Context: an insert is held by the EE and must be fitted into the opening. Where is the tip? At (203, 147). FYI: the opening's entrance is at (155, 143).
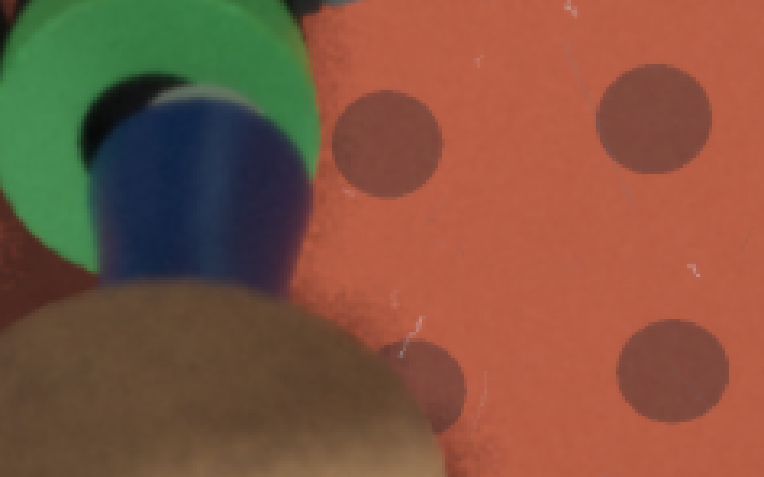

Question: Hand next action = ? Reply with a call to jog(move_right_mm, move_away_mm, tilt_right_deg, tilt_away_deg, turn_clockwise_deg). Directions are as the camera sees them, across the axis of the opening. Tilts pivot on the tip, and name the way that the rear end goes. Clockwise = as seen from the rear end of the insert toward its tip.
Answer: jog(-3.7, -0.2, 3, 0, 0)
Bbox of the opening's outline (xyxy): [78, 73, 232, 210]
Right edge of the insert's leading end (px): (272, 148)
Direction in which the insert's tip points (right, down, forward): [0.05, -0.44, 0.90]
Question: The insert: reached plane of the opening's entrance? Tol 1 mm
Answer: Yes
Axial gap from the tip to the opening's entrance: 0.4 mm
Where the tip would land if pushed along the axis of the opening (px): (202, 145)
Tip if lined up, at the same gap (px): (155, 145)
